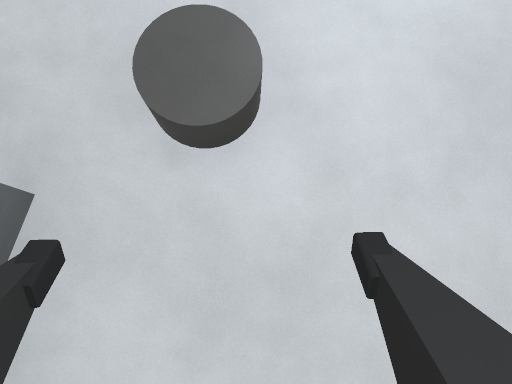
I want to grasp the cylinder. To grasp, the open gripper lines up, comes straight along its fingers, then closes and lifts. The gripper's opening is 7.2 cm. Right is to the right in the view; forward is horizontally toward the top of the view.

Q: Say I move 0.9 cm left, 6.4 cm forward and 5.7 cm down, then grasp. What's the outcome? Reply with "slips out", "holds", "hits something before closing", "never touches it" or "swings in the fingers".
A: holds

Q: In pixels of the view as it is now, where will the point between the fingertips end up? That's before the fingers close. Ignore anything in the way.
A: (202, 94)
